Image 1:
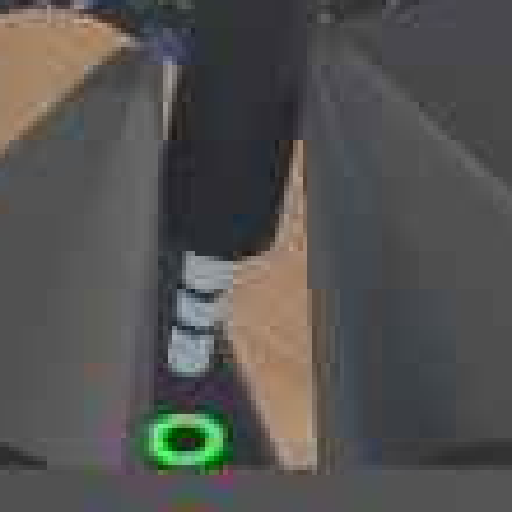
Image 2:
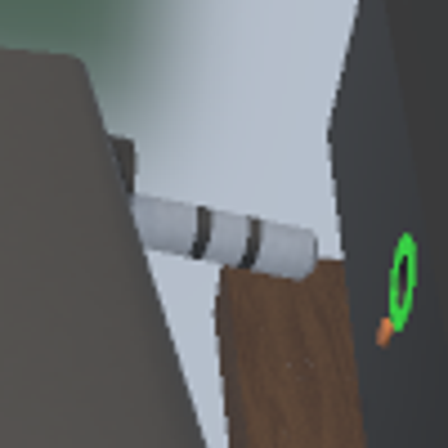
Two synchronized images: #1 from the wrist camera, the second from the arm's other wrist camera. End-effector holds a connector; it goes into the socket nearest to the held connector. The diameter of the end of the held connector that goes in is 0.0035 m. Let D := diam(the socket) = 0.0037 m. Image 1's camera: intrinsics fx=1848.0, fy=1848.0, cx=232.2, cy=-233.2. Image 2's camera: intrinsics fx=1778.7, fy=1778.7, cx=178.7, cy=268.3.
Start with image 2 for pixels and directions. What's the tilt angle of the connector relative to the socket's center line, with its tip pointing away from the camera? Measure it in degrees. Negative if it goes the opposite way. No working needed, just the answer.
+8
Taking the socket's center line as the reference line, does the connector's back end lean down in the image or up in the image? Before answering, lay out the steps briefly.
Tip at (312,256)
10 mm back along its center line: (171,227)
If it were straight, that would be at (165,240)
The difference has a component of 14.0 px up in the image
At about 14.95 px/mm, that's 14.0 / 14.95 = 0.9 mm
Its back end leans asin(0.9 / 10) = 5° that way, so its tip points down in the image
Answer: up
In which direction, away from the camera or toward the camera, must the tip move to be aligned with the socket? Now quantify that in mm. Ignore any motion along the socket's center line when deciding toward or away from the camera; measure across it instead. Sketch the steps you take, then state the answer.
Image 2: tip at (312,256), socket at (402,282)
Image 1: tip at (186,366), socket at (185,439)
Let g be the gap along the axis, d the offset away from image 2's camera, and s the offset downward in image 2
s ≈ -1.1 mm
In image 2 it looks 6.3 mm out along the axis: 0.98 g + 0.22 d = 6.3
In image 1 it looks 0.2 mm across the axis (right is positive): -0.79 d - 0.62 s = 0.2
Solving: g = 6.3 mm, d = 0.6 mm
Answer: 0.6 mm toward
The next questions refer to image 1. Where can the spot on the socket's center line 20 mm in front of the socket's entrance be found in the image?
(183,231)
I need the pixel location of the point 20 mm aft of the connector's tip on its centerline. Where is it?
(227,158)
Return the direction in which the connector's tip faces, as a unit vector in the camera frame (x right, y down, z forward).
[-0.17, 0.93, 0.31]
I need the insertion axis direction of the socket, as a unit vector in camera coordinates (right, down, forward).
[0.00, 0.95, 0.31]
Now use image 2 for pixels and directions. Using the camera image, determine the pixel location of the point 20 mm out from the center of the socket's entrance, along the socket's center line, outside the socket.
(109,252)
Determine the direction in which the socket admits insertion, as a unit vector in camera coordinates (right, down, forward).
[0.99, 0.10, 0.10]
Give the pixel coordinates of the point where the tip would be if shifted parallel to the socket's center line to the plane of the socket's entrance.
(402,265)
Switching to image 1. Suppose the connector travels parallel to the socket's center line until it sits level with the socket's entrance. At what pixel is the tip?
(187,429)
